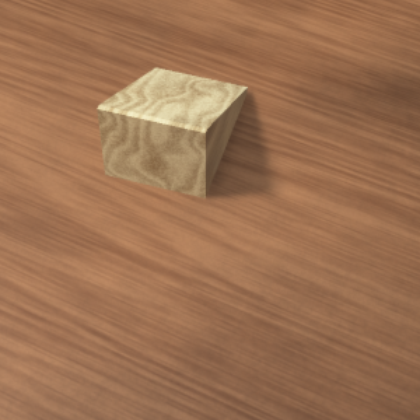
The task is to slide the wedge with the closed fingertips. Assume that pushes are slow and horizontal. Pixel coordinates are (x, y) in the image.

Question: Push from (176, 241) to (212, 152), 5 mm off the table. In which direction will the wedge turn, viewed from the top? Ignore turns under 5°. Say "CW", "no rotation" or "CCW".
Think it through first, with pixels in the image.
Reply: In the image, it goes mostly up.
The center of mass is at (171, 124). Projected to the push's height, it's at (172, 137).
The push's line passes right of the center of mass.
Pushing up, right of the center of mass, turns it counterclockwise.
Answer: CCW
